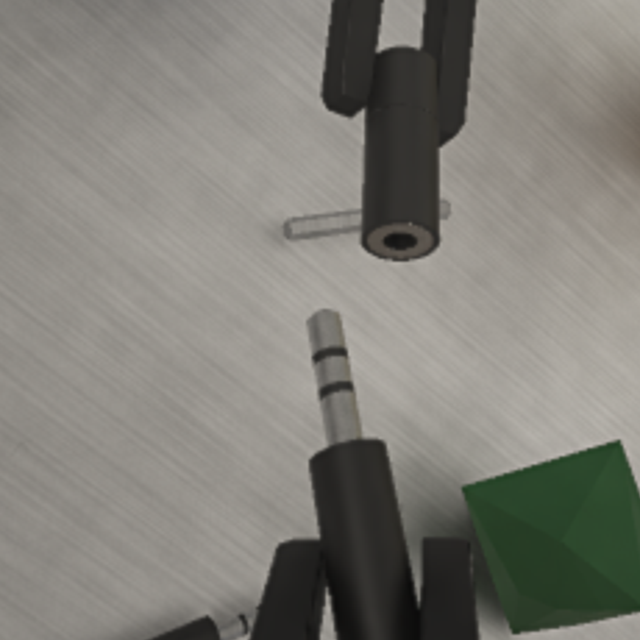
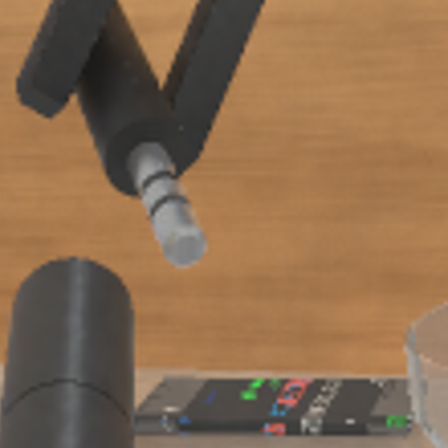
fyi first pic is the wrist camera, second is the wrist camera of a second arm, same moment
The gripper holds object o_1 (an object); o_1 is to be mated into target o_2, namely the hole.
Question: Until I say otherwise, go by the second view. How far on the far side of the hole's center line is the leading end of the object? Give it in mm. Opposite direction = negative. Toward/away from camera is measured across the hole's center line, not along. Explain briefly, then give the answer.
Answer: The second view: tip at (186, 250), hole at (72, 314)
The first view: tip at (322, 314), hole at (400, 241)
Let g be the gap along the axis, d the offset away from the second view's camera, and s the offset to the right in the second view
s ≈ 8.5 mm
In the second view it looks 5.0 mm out along the axis: 0.51 g - 0.86 d + 0.05 s = 5.0
In the first view it looks 7.2 mm out along the axis: 0.86 g + 0.44 d - 0.25 s = 7.2
Solving: g = 10.4 mm, d = 0.9 mm
Answer: +0.9
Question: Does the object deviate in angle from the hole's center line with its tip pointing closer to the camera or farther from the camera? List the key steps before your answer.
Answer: Tip at (186, 250)
30 mm back along its center line: (108, 70)
If it were straight, that would be at (176, 87)
The difference has a component of 20.7 px closer to the camera
At about 10.13 px/mm, that's 20.7 / 10.13 = 2.0 mm
Its back end leans asin(2.0 / 30) = 4° that way, so its tip points farther from the camera
Answer: Farther
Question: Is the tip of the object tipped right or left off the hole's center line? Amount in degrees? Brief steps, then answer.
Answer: Tip at (186, 250)
30 mm back along its center line: (108, 70)
If it were straight, that would be at (176, 87)
The difference has a component of 67.8 px left
At about 10.63 px/mm, that's 67.8 / 10.63 = 6.4 mm
Its back end leans asin(6.4 / 30) = 12° that way, so its tip points right
Answer: Right, 12°
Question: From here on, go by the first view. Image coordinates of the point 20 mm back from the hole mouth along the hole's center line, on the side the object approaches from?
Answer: (398, 424)
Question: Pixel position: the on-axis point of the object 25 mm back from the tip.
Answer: (370, 581)
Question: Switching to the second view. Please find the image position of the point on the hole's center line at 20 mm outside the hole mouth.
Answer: (80, 182)
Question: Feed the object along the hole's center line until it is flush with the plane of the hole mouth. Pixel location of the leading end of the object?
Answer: (191, 324)
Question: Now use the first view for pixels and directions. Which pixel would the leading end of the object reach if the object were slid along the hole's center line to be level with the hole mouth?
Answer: (327, 223)
